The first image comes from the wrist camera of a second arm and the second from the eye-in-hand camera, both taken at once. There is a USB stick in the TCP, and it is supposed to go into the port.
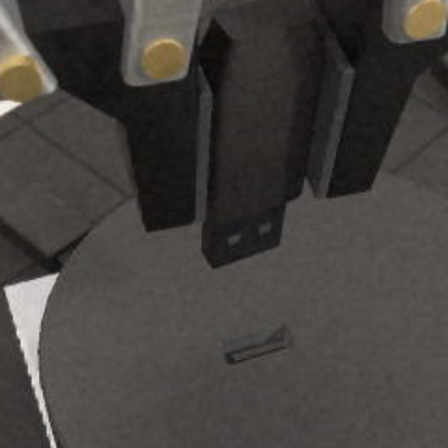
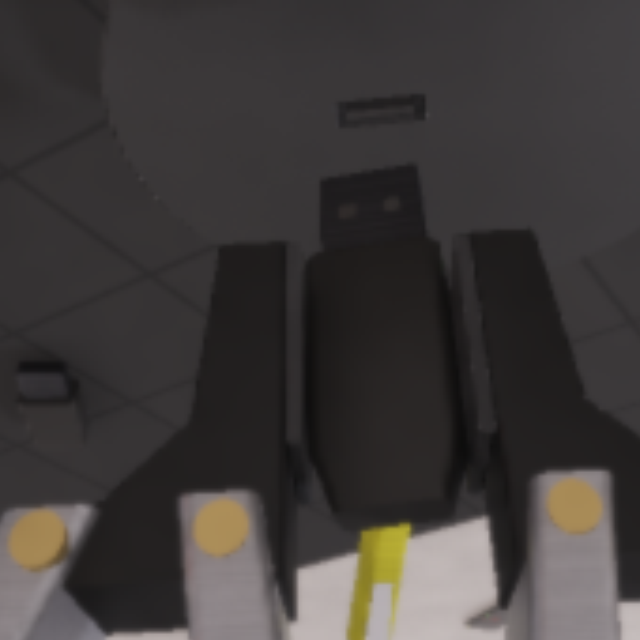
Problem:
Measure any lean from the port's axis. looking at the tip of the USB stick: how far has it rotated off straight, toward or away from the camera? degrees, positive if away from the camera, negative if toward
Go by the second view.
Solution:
-3°
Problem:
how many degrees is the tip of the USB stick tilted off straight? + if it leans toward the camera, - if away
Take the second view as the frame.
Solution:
+3°
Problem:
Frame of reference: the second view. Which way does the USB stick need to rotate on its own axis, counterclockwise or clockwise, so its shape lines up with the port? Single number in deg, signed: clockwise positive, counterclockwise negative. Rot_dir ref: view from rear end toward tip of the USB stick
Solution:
6
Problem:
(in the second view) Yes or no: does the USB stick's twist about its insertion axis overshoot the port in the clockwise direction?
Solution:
No
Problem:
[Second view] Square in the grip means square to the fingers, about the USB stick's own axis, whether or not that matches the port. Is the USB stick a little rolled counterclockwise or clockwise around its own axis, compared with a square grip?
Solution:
Counterclockwise
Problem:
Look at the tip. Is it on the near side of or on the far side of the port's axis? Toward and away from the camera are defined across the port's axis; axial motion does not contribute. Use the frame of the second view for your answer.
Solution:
Near side
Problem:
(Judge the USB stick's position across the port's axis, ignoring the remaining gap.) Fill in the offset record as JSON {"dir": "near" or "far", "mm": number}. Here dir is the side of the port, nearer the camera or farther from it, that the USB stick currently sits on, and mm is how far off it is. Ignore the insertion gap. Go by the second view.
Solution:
{"dir": "near", "mm": 6.1}
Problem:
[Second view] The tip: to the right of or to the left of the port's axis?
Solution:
Left
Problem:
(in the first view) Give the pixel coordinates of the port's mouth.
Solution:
(257, 343)
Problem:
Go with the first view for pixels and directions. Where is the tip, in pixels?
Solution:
(240, 248)
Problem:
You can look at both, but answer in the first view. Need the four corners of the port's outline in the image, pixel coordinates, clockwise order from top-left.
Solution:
(217, 342), (285, 322), (297, 345), (228, 365)
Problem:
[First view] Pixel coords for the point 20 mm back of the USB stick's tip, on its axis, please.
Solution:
(250, 152)
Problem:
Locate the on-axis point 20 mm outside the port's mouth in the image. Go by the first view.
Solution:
(265, 264)
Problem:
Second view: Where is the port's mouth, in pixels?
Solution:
(380, 111)
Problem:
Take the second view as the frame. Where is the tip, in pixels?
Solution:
(370, 181)
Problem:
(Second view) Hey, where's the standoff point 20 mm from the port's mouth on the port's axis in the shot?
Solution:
(388, 224)
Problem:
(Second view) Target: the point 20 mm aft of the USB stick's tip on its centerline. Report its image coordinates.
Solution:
(380, 324)
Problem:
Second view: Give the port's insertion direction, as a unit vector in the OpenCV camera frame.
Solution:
[-0.05, -0.74, 0.68]
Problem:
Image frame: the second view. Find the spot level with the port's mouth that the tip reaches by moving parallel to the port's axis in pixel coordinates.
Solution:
(364, 80)
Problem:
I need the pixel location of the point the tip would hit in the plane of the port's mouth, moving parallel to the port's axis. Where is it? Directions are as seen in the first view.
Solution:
(235, 319)
